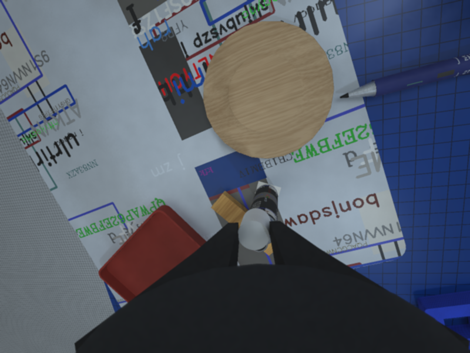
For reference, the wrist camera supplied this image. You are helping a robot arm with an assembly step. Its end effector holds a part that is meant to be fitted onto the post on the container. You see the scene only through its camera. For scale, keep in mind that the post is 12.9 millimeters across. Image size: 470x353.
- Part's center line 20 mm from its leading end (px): [253, 235]

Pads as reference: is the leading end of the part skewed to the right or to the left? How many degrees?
Right, 7°
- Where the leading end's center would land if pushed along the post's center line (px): [256, 220]

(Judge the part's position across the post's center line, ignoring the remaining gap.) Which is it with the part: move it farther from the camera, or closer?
Move it farther from the camera, 16.3 mm.
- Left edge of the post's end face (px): [248, 241]

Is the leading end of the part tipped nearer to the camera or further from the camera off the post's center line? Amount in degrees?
Further, 1°

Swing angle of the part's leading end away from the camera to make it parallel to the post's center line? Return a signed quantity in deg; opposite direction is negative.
-1
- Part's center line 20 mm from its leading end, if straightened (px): [253, 235]
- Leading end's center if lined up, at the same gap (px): [258, 245]
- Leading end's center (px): [256, 221]
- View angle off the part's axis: 23°
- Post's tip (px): [258, 243]
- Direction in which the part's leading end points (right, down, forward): [0.18, -0.21, 0.96]
